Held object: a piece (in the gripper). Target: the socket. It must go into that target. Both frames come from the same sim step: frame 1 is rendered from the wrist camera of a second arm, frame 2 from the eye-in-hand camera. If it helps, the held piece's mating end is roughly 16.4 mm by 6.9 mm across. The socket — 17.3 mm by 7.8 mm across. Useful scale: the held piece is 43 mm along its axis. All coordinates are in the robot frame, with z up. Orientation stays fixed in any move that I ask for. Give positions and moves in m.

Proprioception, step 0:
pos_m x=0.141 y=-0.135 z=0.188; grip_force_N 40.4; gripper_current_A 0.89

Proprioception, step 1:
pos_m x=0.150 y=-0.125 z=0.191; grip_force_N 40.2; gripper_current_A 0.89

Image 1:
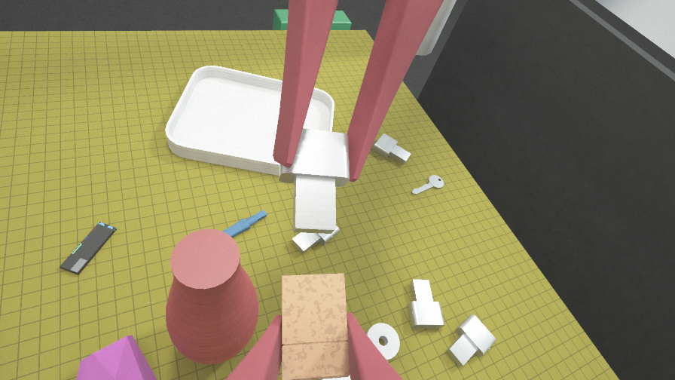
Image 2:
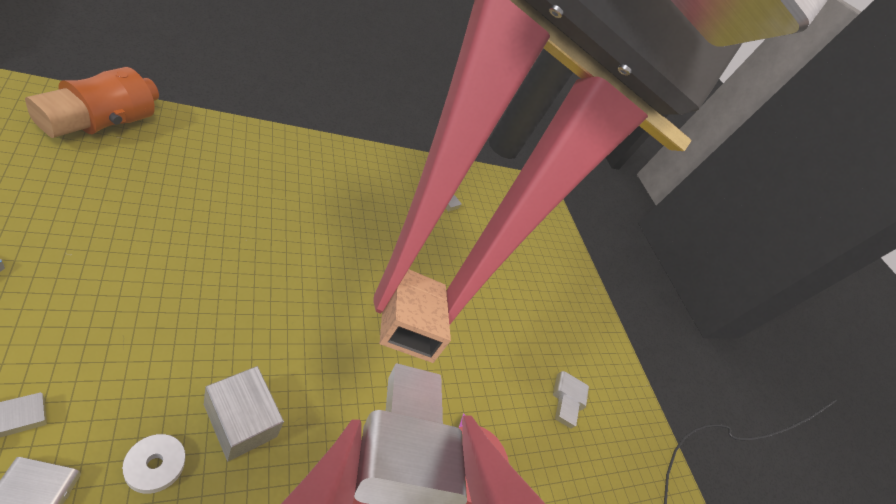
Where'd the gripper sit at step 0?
x=0.141 y=-0.135 z=0.188

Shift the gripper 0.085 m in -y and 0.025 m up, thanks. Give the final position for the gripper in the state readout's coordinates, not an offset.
x=0.150 y=-0.210 z=0.216
